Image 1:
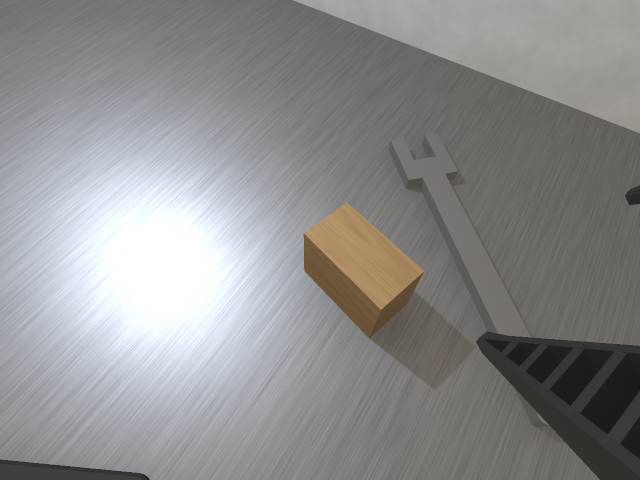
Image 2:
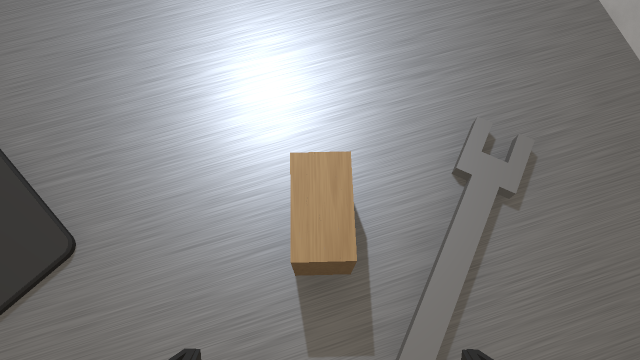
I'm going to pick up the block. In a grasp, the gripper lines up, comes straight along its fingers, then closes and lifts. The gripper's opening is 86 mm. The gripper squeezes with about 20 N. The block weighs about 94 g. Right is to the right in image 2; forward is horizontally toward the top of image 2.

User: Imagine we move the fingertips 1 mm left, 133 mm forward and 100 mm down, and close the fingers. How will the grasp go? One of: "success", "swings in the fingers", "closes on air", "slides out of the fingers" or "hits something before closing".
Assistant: closes on air

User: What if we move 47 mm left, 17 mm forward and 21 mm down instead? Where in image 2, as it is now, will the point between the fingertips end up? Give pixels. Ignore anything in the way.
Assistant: (207, 306)
